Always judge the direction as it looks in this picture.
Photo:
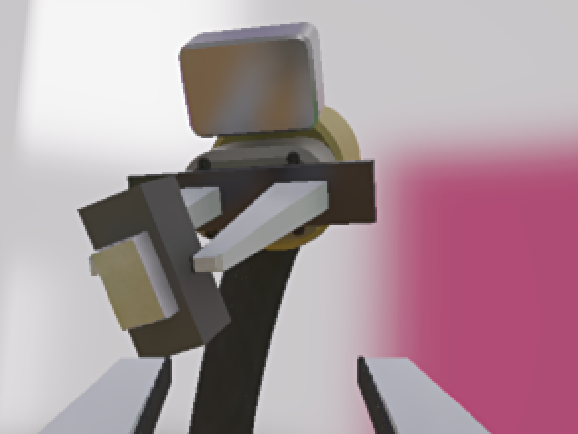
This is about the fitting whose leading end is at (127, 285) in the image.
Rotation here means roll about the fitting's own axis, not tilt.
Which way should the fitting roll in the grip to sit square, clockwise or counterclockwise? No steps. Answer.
Clockwise
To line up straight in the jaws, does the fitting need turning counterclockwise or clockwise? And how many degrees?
Clockwise, 17°
